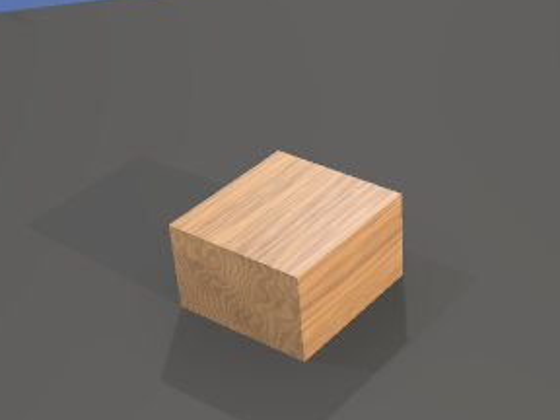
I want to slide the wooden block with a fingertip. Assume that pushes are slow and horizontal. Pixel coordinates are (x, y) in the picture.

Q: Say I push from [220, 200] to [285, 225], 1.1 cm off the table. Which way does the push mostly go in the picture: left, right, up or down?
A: right

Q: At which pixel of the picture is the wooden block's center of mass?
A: [290, 250]

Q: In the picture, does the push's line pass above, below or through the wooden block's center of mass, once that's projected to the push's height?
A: Above it

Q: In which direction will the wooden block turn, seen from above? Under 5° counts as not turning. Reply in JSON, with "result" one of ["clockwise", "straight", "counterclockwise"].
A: {"result": "clockwise"}
